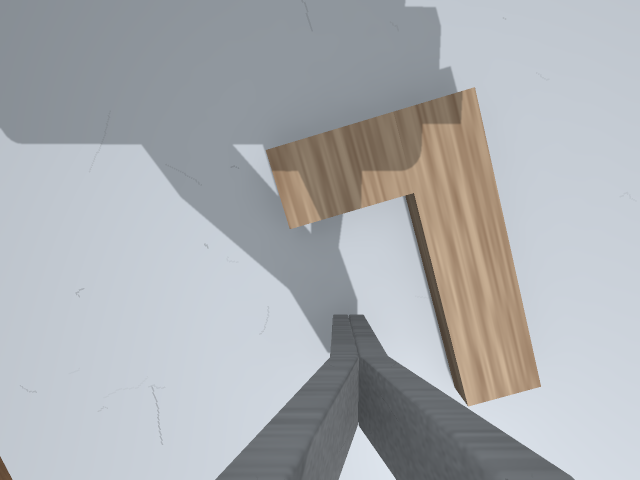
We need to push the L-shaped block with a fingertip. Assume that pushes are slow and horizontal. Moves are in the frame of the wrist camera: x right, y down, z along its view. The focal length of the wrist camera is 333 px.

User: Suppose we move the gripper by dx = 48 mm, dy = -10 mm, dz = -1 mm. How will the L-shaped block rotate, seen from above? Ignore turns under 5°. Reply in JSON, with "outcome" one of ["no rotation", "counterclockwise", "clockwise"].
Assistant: {"outcome": "counterclockwise"}
